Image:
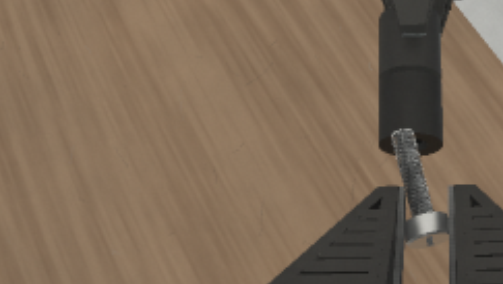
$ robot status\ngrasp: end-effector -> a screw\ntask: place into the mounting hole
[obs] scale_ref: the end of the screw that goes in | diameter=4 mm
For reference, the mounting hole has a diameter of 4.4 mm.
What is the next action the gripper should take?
Tilt the screw's rear end 13.2 degrees left, pivoting on its tip. Move the screw 1.6 mm right and 11.2 mm farther from the camera. Then guide it straight in.

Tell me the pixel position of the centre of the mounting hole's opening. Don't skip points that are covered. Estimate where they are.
(410, 145)

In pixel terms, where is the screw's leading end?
(401, 133)

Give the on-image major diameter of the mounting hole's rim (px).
24 px

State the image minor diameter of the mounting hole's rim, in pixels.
9 px

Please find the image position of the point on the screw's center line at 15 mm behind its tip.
(423, 215)

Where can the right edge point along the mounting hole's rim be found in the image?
(423, 145)

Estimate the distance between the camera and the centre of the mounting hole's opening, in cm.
15.6 cm

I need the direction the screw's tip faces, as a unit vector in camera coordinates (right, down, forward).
[-0.22, -0.89, 0.41]

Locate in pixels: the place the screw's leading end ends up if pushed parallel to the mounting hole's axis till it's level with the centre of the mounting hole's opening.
(401, 120)
